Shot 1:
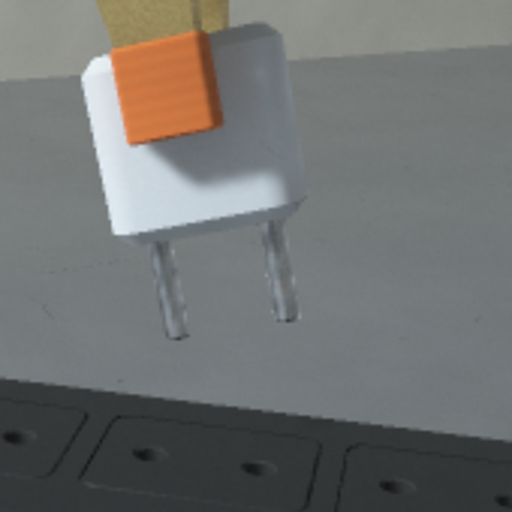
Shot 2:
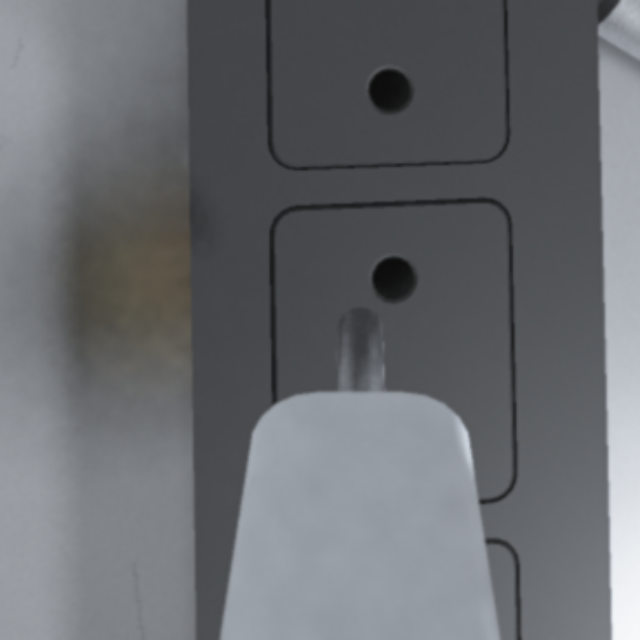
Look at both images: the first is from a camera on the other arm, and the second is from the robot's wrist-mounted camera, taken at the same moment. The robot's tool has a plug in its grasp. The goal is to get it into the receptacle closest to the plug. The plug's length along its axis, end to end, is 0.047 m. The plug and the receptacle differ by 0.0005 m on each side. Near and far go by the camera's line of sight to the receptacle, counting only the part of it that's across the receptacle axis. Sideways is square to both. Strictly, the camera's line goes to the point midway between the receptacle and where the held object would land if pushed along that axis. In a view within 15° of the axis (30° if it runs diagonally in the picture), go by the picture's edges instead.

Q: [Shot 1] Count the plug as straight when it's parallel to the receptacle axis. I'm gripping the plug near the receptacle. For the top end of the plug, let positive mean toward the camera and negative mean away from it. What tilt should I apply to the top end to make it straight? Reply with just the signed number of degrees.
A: 10
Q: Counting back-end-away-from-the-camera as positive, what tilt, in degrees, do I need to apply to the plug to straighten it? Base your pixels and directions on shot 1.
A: -10 degrees
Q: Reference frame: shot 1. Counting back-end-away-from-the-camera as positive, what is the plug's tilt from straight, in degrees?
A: 10 degrees
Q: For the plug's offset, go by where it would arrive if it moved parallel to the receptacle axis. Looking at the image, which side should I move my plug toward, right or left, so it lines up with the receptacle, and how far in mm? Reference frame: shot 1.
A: Left, 3.0 mm
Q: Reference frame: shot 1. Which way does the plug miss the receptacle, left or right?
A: right
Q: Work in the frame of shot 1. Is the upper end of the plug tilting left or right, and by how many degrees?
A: Left, 15 degrees
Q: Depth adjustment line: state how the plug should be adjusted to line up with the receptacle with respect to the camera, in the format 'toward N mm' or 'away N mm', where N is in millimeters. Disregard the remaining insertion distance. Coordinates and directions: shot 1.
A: toward 6.8 mm
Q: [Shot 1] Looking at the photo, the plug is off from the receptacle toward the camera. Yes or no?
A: No
